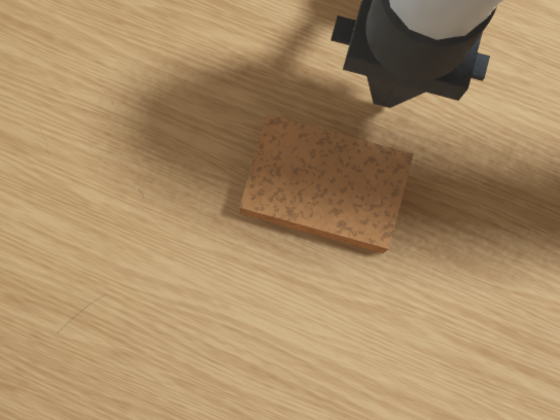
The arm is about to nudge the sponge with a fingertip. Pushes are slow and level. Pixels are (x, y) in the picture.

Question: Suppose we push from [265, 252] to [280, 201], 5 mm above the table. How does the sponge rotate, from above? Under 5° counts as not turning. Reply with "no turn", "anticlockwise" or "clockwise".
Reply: clockwise

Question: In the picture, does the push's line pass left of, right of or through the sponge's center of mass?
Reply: Left of it

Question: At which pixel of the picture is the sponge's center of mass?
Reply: [325, 184]

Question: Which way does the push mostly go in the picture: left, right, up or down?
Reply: up
